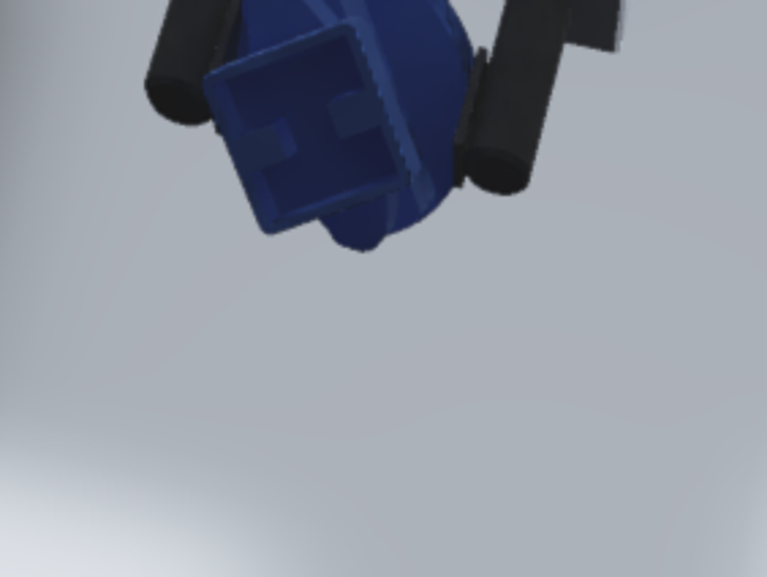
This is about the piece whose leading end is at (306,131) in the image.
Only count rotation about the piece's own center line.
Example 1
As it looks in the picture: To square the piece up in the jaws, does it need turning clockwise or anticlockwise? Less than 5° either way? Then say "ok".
clockwise

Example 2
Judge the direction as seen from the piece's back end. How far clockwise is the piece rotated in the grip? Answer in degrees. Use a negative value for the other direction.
31
